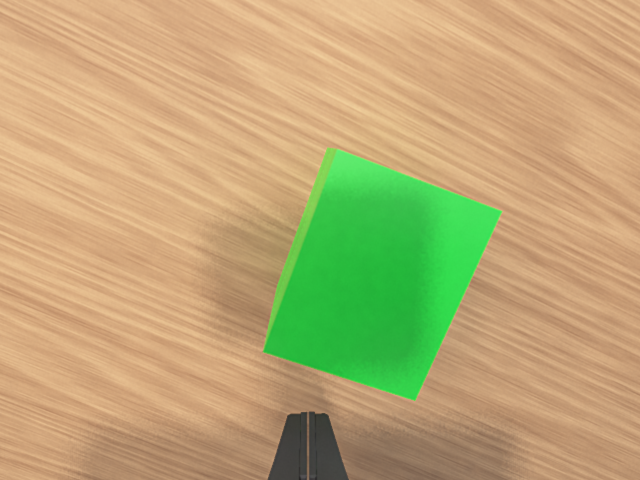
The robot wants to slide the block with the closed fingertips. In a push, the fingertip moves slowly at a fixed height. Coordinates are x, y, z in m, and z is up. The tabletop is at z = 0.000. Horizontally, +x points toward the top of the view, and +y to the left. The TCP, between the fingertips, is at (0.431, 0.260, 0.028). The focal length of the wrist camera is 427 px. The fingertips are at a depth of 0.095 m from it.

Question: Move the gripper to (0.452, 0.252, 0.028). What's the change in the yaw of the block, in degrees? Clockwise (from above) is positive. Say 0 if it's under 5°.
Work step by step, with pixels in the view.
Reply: The push goes from (307, 423) to (341, 335).
In the view, it goes mostly up.
The center of mass is at (365, 256). Projected to the push's height, it's at (370, 267).
The push's line passes through the center of mass.
Pushing up, through the center of mass, slides it with almost no turn.
Answer: 0

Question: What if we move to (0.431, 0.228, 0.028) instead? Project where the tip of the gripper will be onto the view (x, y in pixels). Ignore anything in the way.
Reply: (450, 421)

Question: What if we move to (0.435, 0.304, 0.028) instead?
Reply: (100, 407)
